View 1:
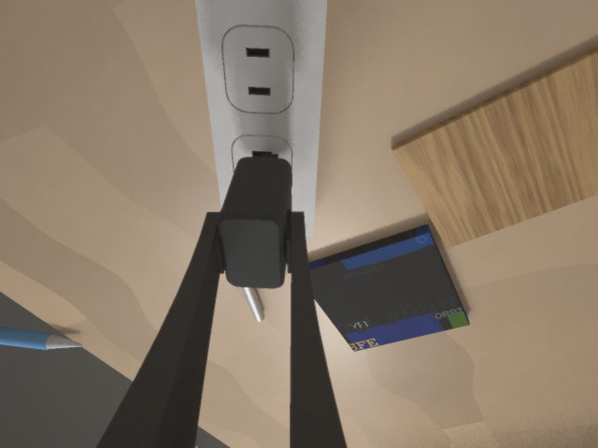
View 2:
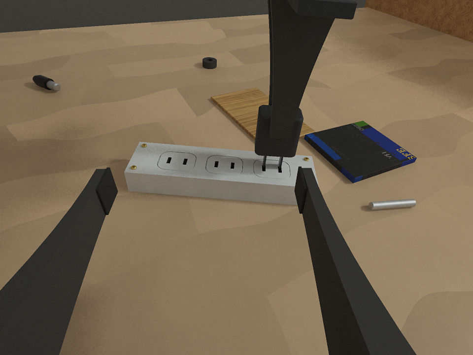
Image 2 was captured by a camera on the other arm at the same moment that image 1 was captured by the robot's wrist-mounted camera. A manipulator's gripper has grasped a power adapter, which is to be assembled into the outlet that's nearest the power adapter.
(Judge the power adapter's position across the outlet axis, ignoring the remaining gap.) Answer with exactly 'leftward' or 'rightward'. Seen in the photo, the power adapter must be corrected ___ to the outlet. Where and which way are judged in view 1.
leftward
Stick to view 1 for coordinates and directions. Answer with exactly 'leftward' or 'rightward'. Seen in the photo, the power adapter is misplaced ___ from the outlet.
rightward
